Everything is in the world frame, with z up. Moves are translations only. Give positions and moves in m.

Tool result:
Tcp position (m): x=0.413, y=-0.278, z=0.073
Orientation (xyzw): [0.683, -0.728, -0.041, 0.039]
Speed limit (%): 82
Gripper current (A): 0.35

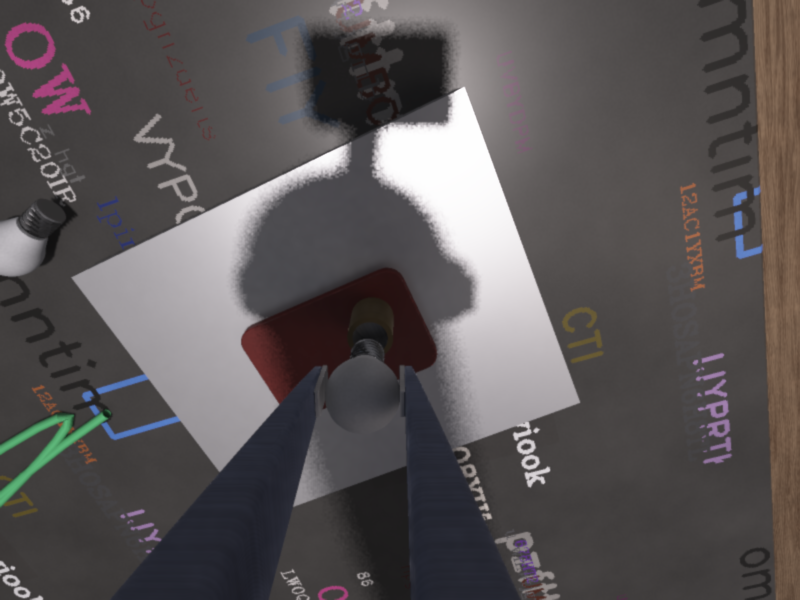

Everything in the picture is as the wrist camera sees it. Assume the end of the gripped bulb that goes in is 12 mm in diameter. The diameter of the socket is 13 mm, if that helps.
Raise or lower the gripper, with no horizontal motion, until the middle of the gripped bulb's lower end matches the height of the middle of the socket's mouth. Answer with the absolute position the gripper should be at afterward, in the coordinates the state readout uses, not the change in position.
x=0.413, y=-0.278, z=0.064
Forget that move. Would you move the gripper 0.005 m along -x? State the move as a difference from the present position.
x=-0.005, y=0.000, z=0.000
